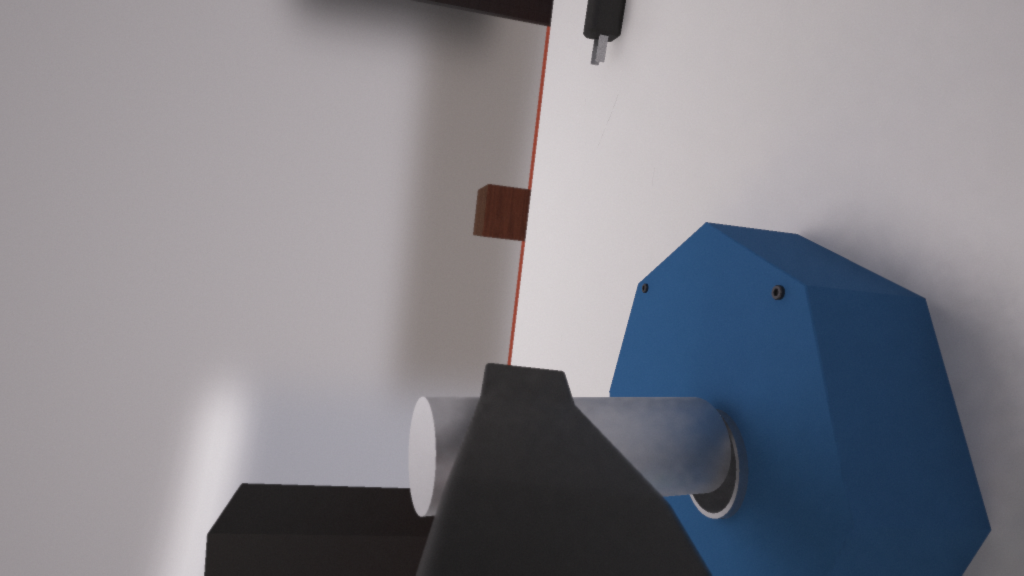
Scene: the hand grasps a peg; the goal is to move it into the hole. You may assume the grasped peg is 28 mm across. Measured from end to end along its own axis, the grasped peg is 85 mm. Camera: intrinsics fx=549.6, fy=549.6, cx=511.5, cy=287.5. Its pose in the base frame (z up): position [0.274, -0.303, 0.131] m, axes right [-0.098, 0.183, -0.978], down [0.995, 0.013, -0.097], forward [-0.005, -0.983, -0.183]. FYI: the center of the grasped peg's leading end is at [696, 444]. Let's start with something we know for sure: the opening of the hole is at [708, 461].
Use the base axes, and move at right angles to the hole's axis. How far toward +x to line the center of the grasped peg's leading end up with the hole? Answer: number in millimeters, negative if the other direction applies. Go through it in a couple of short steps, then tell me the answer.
Move toward the bottom of the picture ≈ 5.0 mm, along [0.96, 0.27, 0.00]
Move away from the viewer ≈ -1.0 mm, along [0.27, -0.96, 0.00]
x: 5.0 × 0.96 + -1.0 × 0.27 = 4.5 mm
Answer: 4.5

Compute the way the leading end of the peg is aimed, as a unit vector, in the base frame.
[-0.02, -0.20, -0.98]

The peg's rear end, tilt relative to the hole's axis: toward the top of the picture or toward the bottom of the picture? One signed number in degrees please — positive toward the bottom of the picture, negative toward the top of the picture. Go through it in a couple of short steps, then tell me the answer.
Leading end at [696, 444]
50 mm back along its center line: [548, 449]
If it were straight, that would be at [536, 436]
The difference has a component of 13.3 px toward the bottom of the picture
At about 3.74 px/mm, that's 13.3 / 3.74 = 3.6 mm
Its rear end leans asin(3.6 / 50) = 4° that way, so its leading end points toward the top of the picture
Answer: 4

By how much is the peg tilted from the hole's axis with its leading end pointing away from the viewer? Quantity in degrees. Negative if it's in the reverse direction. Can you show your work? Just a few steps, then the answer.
If it were straight, the peg would be seen about 60° from end-on
It's seen about 50° from end-on
Its rear end leans 60 - 50 = 10° toward the viewer, so its leading end points away from the viewer
Answer: 10

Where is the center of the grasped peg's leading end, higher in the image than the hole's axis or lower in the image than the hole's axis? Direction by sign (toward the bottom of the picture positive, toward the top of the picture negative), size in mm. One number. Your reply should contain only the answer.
-5.0

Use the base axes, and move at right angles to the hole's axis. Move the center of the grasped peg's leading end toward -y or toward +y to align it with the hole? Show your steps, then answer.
Move toward the bottom of the picture ≈ 5.0 mm, along [0.96, 0.27, 0.00]
Move away from the viewer ≈ -1.0 mm, along [0.27, -0.96, 0.00]
y: 5.0 × 0.27 + -1.0 × -0.96 = 2.3 mm
Answer: +y

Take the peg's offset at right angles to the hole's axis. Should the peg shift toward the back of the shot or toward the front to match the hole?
Toward the front

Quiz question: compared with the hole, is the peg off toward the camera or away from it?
Away from it

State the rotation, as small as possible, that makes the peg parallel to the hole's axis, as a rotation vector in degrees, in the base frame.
[12, -1, 0]

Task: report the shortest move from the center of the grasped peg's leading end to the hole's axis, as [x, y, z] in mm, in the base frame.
[4.6, 2.4, 0.0]

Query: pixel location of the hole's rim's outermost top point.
[705, 413]

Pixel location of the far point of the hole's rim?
[684, 460]

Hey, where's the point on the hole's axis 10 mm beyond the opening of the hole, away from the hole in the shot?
[677, 460]

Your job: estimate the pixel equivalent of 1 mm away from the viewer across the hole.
1.8

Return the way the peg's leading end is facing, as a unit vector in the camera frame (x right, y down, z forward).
[0.92, 0.08, 0.38]

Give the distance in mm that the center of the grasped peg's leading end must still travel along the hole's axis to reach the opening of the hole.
3.0 mm

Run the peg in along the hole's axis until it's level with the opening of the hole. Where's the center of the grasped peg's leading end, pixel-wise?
[705, 444]

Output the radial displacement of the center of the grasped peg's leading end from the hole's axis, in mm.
5.1 mm

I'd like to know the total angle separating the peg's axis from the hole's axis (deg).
12°
